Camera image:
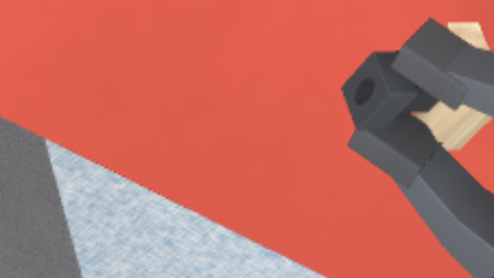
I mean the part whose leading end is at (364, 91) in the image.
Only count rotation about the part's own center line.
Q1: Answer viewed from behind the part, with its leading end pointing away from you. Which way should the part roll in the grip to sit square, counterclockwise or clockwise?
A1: Clockwise
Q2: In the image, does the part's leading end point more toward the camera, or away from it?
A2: Toward
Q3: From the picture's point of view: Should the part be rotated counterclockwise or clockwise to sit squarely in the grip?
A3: Counterclockwise
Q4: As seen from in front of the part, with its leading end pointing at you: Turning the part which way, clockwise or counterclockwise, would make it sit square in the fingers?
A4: Counterclockwise
